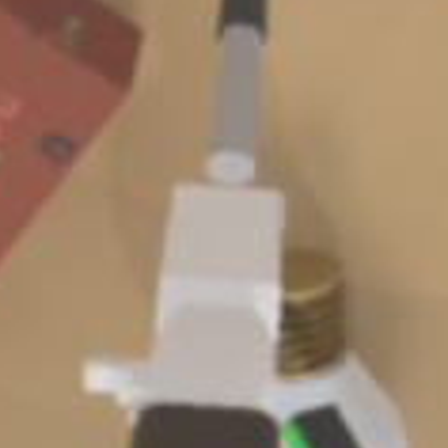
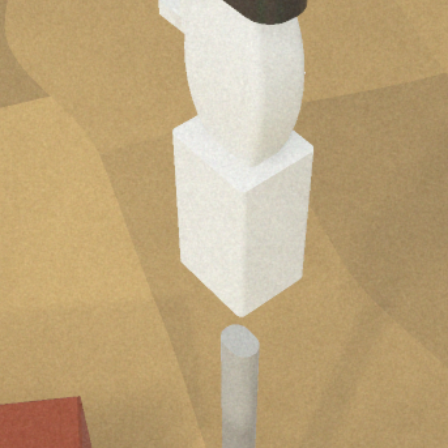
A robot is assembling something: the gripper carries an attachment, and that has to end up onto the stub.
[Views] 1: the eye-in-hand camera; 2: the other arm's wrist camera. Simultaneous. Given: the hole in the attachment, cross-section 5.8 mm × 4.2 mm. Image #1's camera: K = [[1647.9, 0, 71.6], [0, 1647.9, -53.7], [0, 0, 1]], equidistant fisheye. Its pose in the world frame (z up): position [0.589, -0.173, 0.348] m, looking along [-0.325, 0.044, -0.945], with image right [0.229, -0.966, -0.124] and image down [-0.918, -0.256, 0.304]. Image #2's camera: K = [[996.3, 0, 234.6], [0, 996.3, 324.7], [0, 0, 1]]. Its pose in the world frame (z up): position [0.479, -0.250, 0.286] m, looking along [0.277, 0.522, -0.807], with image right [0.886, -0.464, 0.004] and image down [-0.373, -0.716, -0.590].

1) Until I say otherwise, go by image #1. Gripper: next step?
It's lined up and straight, so slide it straight on.
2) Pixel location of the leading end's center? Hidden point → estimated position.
[225, 226]
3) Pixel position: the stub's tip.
[230, 168]
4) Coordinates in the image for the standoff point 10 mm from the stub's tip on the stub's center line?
[227, 209]
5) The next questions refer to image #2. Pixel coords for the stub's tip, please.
[240, 340]
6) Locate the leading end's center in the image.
[241, 269]
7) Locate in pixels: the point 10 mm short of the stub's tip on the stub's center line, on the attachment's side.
[240, 290]
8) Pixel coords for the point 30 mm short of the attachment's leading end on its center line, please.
[243, 52]
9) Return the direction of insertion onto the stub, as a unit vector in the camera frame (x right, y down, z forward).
[0.00, 0.59, 0.81]
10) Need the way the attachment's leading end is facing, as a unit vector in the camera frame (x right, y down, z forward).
[0.00, 0.59, 0.81]
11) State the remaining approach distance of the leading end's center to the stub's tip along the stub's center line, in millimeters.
14 mm
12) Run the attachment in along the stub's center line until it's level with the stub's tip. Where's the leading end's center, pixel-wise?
[240, 340]
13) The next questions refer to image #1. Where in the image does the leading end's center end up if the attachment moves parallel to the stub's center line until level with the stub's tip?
[230, 168]
